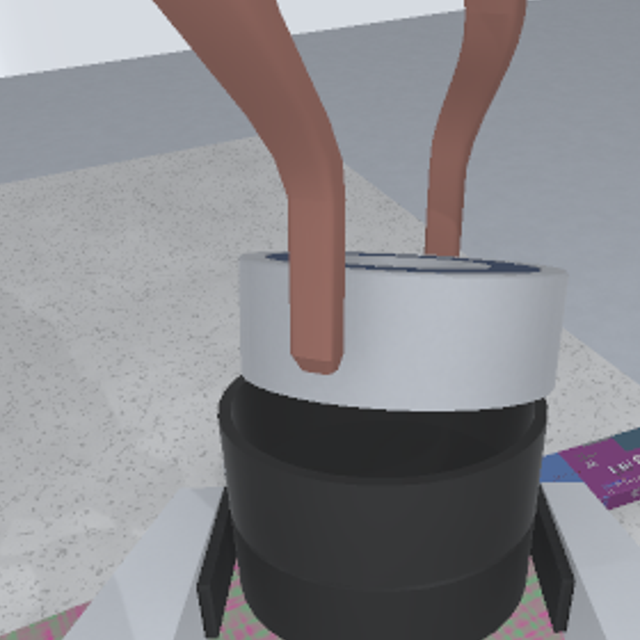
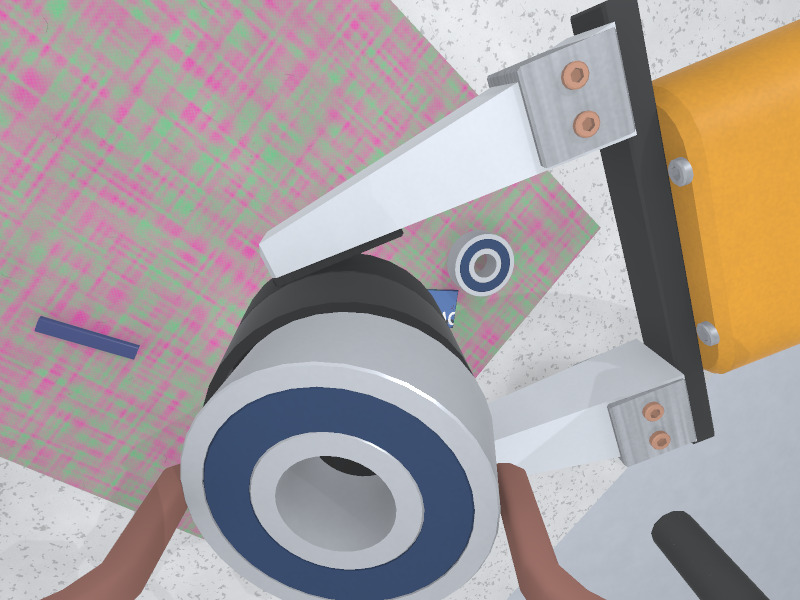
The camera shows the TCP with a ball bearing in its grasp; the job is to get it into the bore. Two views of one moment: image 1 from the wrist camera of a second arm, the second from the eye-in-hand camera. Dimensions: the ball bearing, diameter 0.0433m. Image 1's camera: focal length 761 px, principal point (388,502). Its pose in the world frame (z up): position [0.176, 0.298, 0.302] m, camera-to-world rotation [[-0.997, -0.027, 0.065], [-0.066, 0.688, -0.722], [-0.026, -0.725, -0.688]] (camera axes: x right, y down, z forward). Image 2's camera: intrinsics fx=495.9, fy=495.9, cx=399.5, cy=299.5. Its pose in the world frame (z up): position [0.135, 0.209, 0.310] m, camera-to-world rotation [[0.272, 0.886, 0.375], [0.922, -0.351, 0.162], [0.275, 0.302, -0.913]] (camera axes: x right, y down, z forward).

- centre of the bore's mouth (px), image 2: (346,432)

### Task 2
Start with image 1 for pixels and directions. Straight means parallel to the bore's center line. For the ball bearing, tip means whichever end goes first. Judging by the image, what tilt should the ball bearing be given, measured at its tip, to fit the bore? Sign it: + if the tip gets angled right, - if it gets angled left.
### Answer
3°

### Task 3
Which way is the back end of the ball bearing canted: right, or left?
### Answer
It's canted right.
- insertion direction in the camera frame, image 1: [0.00, 0.83, 0.55]
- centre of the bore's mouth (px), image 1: (383,398)
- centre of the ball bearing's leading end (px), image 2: (357,435)

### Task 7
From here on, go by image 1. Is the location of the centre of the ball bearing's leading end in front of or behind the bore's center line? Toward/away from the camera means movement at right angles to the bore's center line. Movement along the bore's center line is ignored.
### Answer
in front

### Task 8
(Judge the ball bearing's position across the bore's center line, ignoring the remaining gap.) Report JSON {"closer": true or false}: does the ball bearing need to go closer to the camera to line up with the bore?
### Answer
{"closer": false}
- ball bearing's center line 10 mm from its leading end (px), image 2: (343,479)
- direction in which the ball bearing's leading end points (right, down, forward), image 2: [0.12, -0.38, 0.92]
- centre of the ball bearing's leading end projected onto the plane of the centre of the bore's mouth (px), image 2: (356,416)
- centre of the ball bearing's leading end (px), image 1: (398,373)
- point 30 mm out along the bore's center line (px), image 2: (347,585)
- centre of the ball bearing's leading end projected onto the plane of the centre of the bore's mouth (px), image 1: (397,407)
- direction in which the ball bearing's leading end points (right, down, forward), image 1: [-0.05, 0.93, 0.36]

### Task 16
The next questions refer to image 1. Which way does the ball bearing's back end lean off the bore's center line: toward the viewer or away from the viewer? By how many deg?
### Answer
away, 13°

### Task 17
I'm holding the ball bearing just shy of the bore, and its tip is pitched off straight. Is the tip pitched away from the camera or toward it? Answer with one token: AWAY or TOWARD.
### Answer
TOWARD
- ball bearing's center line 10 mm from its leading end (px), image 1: (401,299)
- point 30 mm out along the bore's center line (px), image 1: (382,181)
